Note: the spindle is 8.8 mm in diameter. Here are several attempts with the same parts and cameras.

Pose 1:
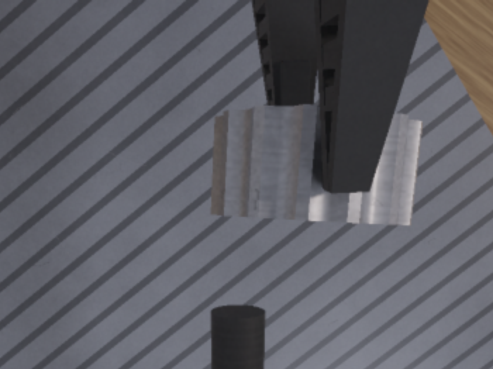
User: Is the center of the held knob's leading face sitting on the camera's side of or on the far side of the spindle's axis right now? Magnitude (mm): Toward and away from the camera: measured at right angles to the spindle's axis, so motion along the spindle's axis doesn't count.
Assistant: 1.1 mm to the far side

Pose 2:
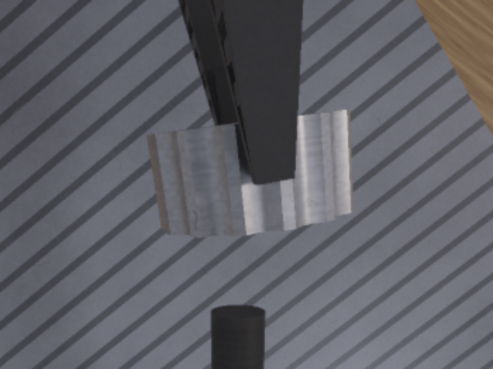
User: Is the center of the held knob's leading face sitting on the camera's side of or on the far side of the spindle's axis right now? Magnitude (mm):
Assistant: 2.7 mm to the far side

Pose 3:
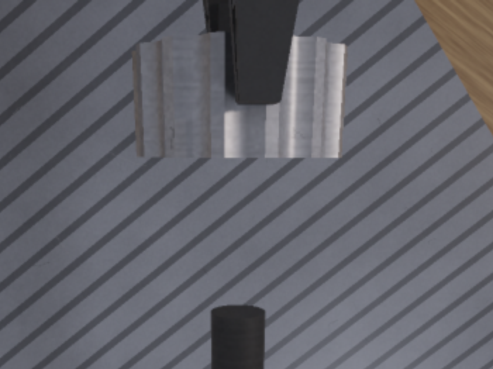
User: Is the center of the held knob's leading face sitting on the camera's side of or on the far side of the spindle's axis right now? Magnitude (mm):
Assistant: 0.0 mm

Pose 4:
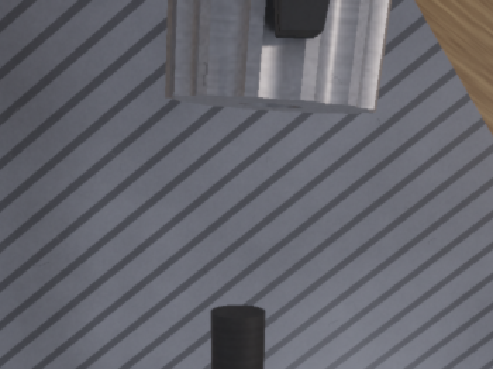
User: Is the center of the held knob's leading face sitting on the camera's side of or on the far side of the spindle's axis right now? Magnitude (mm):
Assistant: 0.4 mm to the camera's side

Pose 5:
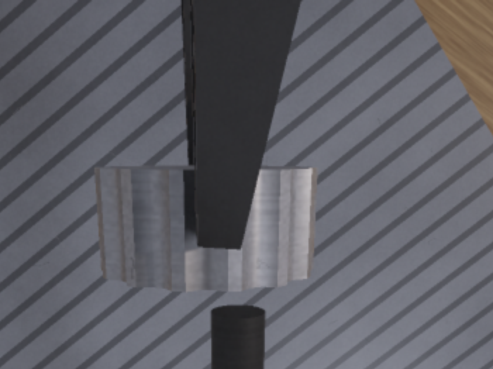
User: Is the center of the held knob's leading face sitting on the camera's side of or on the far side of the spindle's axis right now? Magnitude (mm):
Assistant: 7.6 mm to the camera's side

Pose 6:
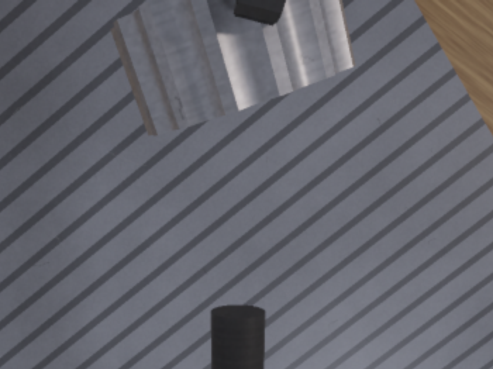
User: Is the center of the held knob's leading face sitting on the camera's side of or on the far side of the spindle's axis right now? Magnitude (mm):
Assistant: 2.1 mm to the camera's side

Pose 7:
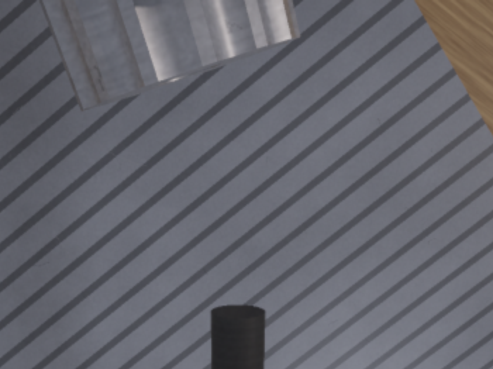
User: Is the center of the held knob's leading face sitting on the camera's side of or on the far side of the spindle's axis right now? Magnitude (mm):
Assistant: 6.6 mm to the camera's side
